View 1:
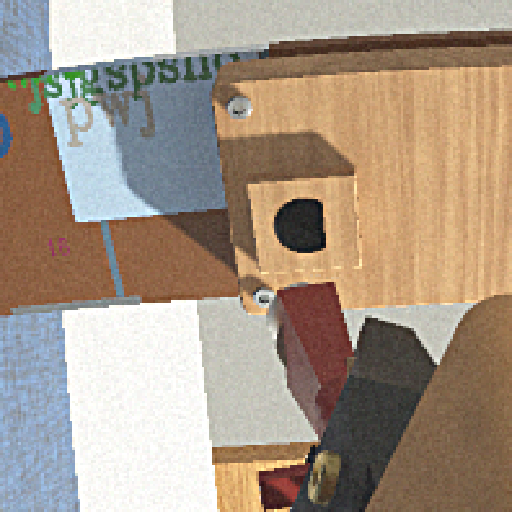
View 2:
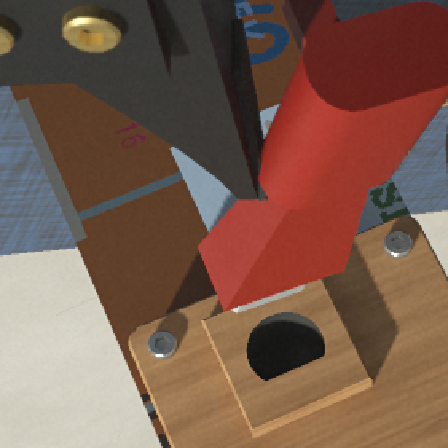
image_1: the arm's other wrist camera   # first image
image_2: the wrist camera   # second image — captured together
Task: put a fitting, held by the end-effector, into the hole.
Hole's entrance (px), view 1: (305, 225)
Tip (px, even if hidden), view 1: (301, 314)
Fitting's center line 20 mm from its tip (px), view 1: (319, 358)
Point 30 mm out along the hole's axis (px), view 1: (301, 305)
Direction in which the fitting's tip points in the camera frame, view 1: [-0.18, -0.45, 0.87]
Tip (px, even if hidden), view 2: (259, 280)
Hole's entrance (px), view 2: (285, 348)
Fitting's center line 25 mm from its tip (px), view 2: (293, 221)
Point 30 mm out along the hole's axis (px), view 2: (271, 278)
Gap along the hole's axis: 30.3 mm
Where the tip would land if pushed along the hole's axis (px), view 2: (276, 351)
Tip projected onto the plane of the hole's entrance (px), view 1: (305, 233)

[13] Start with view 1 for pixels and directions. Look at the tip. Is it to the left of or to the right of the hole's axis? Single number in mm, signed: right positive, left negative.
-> 0.0

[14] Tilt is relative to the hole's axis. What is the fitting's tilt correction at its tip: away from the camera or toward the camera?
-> The tip needs 13° toward the camera.

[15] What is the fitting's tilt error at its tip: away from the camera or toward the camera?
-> The tip is off by 13° away from the camera.

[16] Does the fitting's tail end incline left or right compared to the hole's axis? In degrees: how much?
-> Right, 9°

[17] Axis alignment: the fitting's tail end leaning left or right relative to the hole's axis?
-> Right

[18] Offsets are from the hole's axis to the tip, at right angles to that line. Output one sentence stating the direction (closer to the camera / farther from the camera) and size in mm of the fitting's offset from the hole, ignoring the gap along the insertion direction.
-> The fitting is 1.7 mm farther from the camera.

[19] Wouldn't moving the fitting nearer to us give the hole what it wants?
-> Yes
